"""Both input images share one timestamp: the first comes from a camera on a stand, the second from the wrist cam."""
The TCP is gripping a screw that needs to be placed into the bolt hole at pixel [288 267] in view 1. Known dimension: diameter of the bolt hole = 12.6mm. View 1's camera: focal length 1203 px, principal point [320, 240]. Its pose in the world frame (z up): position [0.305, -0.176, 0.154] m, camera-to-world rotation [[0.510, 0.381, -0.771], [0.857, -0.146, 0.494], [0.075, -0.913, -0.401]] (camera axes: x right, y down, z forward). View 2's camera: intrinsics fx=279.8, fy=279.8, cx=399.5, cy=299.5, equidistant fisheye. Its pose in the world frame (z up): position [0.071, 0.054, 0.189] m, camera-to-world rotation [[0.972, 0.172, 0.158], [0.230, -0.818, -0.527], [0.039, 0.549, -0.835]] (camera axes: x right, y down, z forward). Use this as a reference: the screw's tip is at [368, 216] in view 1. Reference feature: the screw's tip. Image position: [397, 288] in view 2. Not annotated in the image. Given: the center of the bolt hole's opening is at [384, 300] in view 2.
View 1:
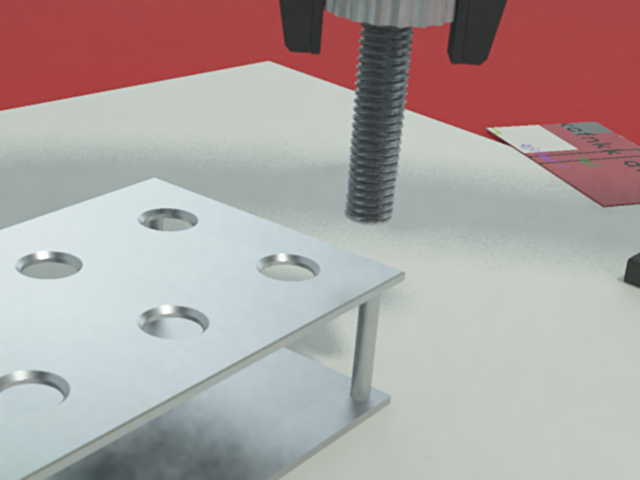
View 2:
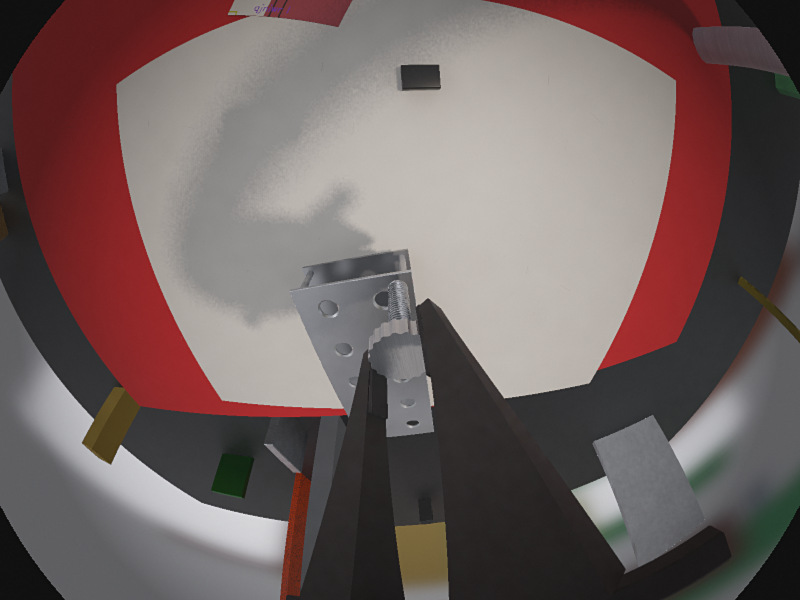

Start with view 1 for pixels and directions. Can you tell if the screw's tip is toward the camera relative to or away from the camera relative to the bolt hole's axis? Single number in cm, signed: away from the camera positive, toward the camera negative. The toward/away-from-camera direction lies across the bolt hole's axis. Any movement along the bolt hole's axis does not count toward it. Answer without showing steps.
0.59
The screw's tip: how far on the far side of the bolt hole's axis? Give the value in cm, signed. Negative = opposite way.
0.59
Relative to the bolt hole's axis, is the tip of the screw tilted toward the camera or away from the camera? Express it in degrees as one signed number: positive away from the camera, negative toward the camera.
0
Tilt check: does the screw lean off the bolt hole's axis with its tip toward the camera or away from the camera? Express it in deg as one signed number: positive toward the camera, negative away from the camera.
0
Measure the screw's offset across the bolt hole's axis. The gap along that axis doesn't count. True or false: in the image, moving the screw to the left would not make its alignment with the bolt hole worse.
True
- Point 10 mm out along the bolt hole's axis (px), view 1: [291, 227]
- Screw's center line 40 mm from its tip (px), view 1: [385, 47]
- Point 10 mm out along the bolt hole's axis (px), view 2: [384, 309]
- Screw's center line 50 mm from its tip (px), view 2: [401, 347]
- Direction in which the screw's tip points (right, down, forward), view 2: [-0.04, -0.55, 0.84]
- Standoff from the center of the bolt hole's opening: 1.21 cm
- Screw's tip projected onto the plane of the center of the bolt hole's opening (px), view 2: [397, 278]
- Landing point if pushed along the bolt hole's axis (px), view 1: [363, 263]
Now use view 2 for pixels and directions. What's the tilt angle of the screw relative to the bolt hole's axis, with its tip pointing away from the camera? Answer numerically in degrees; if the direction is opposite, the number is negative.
0
